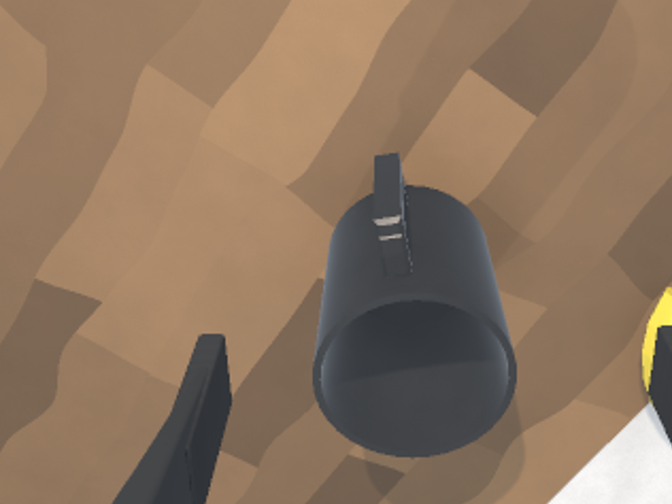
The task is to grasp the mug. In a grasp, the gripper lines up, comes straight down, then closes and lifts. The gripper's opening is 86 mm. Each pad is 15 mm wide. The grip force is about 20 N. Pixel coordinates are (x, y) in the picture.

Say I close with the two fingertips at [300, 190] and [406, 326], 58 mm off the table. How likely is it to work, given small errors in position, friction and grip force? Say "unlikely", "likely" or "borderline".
likely
